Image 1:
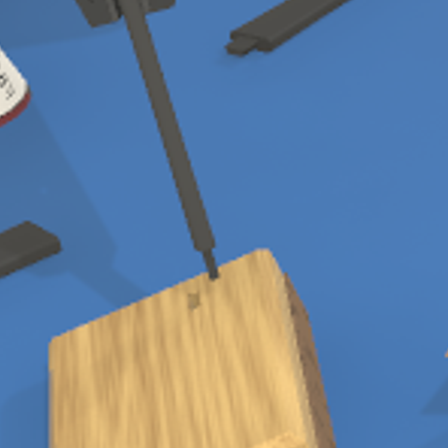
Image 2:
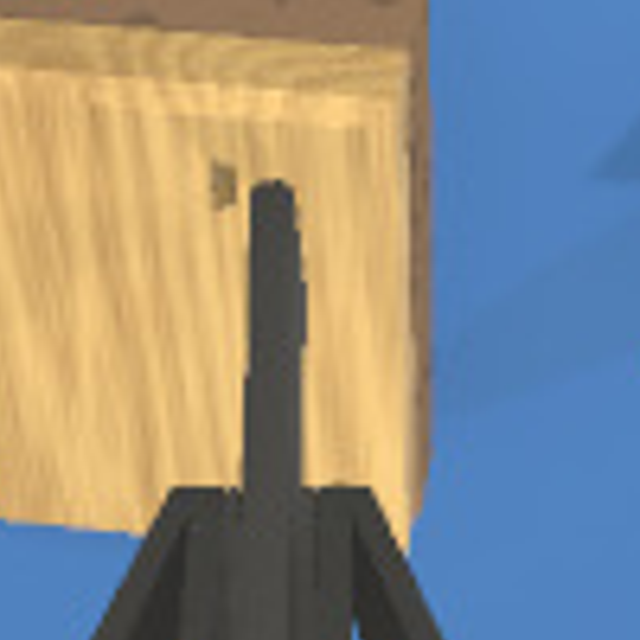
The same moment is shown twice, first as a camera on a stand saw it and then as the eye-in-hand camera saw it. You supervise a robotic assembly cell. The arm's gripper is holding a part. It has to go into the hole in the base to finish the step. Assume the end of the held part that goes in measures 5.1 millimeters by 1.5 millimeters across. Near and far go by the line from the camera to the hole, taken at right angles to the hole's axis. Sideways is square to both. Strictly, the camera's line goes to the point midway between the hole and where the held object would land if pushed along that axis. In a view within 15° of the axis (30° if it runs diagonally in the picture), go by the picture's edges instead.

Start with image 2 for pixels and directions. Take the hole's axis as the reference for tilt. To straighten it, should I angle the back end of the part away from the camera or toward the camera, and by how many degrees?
Away from the camera, 18 degrees

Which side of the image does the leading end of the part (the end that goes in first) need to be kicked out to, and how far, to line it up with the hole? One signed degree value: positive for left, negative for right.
-5°

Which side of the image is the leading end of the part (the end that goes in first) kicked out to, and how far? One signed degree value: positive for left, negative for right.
5°

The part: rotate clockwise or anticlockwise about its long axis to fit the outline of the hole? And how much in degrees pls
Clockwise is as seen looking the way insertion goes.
Hard to tell from this view: somewhere between 17° clockwise and 14° anticlockwise. A closer look or another angle would help.
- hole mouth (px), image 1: (194, 300)
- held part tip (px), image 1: (214, 276)
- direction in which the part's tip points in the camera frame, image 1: [0.22, 0.89, 0.40]
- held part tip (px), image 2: (279, 208)
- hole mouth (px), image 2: (224, 185)
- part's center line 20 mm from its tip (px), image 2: (275, 358)
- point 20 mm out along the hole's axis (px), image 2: (172, 396)
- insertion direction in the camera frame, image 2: [0.15, -0.76, 0.63]
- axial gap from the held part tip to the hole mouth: 2.1 mm
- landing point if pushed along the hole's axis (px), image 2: (283, 187)
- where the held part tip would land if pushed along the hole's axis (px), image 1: (221, 288)

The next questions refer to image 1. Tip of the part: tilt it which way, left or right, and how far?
12° to the right

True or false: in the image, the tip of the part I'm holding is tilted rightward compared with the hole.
False
